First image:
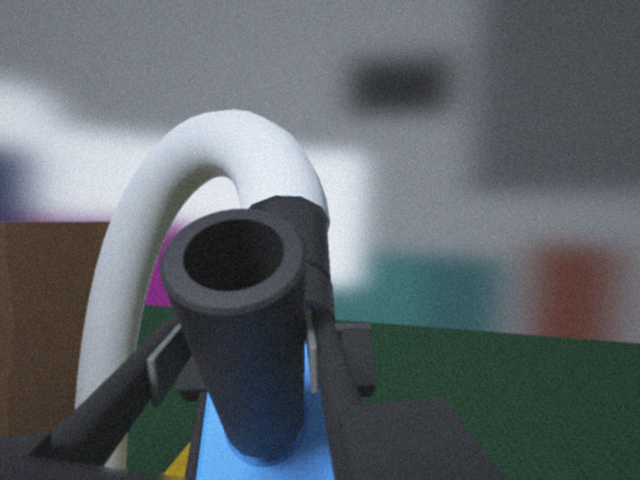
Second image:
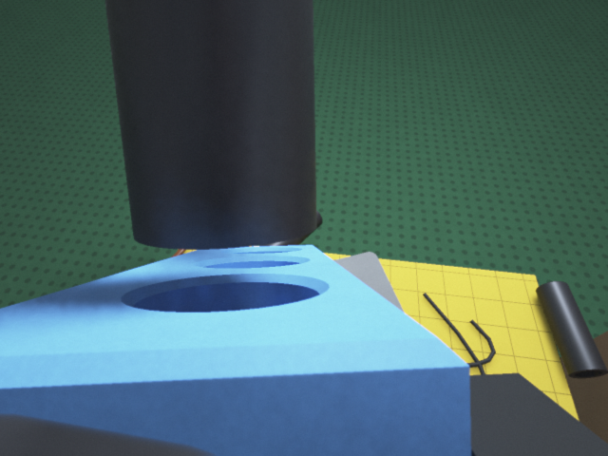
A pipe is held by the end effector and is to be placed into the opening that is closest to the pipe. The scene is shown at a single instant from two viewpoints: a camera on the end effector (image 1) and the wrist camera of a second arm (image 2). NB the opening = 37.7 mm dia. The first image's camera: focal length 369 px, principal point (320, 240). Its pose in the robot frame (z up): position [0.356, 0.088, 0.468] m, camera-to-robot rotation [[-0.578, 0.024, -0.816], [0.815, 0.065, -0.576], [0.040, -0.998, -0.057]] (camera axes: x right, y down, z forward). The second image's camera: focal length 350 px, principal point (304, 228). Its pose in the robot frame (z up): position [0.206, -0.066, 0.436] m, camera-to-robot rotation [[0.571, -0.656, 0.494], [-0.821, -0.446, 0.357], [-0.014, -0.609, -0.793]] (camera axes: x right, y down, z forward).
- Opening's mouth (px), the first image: (266, 417)
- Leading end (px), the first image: (264, 413)
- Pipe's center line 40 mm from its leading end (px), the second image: (216, 21)

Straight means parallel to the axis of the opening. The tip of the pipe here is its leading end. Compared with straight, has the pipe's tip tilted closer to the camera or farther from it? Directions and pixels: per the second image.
Farther from the camera.

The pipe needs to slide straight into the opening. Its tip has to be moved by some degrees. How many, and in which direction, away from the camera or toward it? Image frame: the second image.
10 degrees, toward the camera.
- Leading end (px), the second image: (229, 227)

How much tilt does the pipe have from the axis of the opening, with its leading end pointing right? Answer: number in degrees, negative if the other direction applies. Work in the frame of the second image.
2
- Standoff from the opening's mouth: 12.8 mm
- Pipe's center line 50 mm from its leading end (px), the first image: (254, 361)
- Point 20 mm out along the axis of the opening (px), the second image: (228, 193)
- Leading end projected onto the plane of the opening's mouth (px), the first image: (266, 418)

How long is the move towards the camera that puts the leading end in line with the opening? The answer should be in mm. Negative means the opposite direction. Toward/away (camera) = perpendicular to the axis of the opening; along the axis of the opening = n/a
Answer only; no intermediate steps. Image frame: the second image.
0.2
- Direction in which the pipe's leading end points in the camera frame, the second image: [0.02, 0.98, 0.19]
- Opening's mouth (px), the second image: (231, 287)
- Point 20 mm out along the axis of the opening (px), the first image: (262, 409)
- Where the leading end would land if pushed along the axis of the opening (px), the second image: (231, 287)
